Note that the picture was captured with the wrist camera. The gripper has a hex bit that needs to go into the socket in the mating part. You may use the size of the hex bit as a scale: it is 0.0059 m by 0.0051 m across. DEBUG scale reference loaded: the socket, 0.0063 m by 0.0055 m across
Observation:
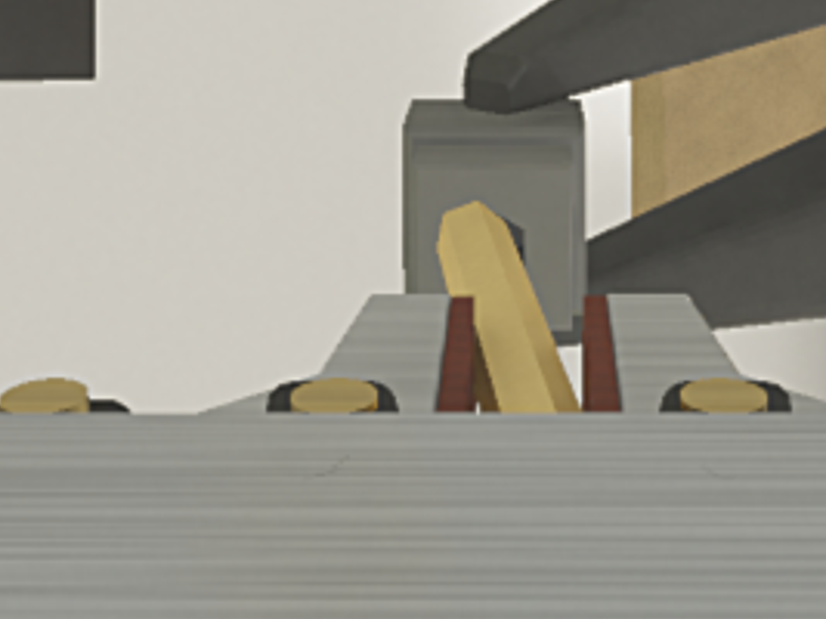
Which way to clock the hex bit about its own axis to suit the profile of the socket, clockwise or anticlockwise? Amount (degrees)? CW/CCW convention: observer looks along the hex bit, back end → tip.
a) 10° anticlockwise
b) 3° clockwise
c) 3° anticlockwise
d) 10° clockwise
a
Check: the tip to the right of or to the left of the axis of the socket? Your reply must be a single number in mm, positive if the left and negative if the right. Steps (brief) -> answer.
Tip at [470, 234], socket at [492, 248]
Gap along the axis ≈ 5.6 mm
Pushed straight in, it lands at [472, 217]
Its miss has a component of 19.9 px to the left
Scale that way ≈ 11.69 px/mm
Offset = 19.9 / 11.69 = 1.7 mm
Final answer: 1.7
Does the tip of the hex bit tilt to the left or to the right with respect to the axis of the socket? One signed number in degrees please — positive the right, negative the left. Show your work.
Tip at [470, 234]
30 mm back along its center line: [514, 367]
If it were straight, that would be at [457, 353]
The difference has a component of 57.6 px to the right
At about 15.47 px/mm, that's 57.6 / 15.47 = 3.7 mm
Its back end leans asin(3.7 / 30) = 7° that way, so its tip points to the left
Final answer: -7
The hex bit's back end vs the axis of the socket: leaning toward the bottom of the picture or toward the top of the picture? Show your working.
Tip at [470, 234]
30 mm back along its center line: [514, 367]
If it were straight, that would be at [457, 353]
The difference has a component of 15.3 px toward the bottom of the picture
At about 15.02 px/mm, that's 15.3 / 15.02 = 1.0 mm
Its back end leans asin(1.0 / 30) = 2° that way, so its tip points toward the top of the picture
Final answer: down
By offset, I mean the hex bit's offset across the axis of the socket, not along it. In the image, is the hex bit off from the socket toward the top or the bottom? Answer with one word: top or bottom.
top
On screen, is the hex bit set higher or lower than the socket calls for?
higher
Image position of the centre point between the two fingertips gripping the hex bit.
[529, 372]
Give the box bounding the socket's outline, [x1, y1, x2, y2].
[460, 214, 524, 281]
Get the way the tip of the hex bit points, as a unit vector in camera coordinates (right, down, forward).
[-0.13, -0.14, 0.98]
